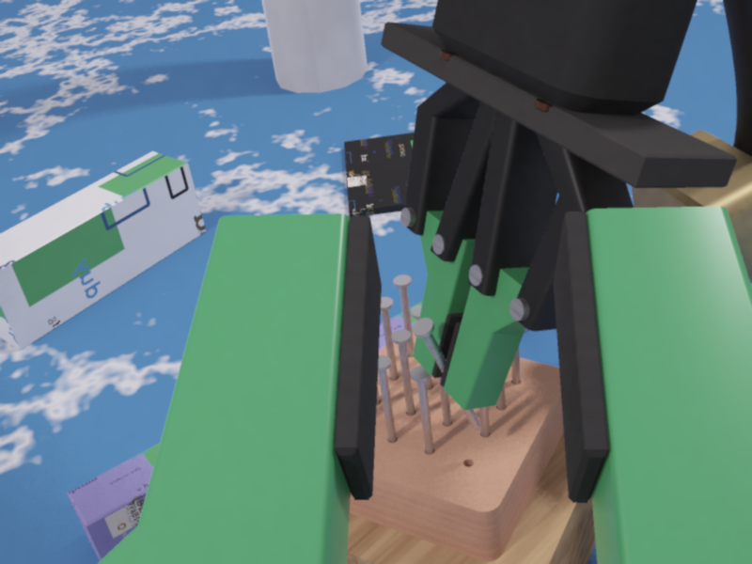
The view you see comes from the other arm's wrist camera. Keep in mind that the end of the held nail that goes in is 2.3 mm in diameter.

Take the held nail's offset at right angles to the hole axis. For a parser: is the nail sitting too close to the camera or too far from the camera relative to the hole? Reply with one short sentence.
It is too far from the camera.
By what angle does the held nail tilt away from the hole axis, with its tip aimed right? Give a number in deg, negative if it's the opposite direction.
+16
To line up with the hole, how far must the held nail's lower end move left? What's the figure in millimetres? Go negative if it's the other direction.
+3.6
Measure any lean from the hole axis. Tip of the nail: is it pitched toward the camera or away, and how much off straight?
Away, 8°
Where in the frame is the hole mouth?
(468, 463)
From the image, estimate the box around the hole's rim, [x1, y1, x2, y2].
[463, 459, 473, 466]
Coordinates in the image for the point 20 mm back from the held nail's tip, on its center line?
(454, 384)
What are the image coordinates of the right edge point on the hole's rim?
(473, 462)
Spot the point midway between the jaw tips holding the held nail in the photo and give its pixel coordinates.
(453, 379)
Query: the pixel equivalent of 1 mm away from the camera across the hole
2.9
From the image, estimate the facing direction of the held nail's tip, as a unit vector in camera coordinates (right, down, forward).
[0.38, 0.67, 0.63]
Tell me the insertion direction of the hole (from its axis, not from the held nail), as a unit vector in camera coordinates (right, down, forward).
[0.12, 0.81, 0.57]
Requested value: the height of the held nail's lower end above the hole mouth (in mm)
8.8
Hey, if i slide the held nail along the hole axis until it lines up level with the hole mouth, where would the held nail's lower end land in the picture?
(481, 455)
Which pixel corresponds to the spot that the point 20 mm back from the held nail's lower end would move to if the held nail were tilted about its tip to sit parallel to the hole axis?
(476, 372)
